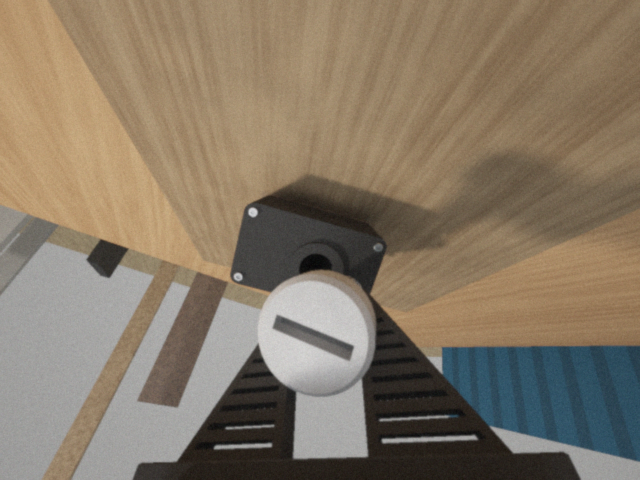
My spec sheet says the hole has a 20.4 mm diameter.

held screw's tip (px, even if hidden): (346, 292)
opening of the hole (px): (315, 269)
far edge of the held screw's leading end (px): (346, 307)
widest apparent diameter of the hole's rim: 34 px
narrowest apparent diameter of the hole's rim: 32 px
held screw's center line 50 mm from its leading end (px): (329, 313)
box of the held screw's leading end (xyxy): [331, 276, 361, 307]
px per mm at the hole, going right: 1.7
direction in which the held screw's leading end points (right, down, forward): [0.21, 0.03, 0.98]
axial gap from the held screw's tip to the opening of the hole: 4.9 mm
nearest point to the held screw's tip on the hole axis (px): (315, 272)
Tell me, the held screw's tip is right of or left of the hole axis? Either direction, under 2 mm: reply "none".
right
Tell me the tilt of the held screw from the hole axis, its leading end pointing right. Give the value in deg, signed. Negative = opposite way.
+12
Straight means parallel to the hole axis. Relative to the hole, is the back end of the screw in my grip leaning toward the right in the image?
No
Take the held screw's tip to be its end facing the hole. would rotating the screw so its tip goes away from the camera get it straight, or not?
no
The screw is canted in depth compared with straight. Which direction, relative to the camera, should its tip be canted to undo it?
Toward the camera
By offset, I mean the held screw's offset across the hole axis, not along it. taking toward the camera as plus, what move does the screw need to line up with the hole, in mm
+14.1 mm
